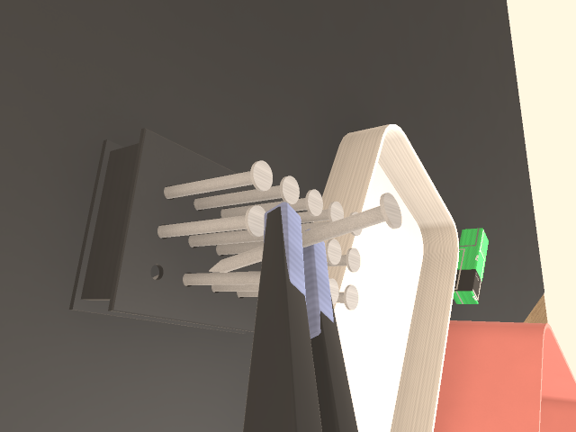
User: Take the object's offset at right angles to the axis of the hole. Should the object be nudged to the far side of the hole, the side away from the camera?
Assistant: No
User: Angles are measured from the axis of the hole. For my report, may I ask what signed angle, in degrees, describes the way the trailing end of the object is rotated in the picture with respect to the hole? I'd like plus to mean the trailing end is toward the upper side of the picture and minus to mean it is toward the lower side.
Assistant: +12°
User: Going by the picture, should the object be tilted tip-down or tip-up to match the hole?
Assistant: tip-up
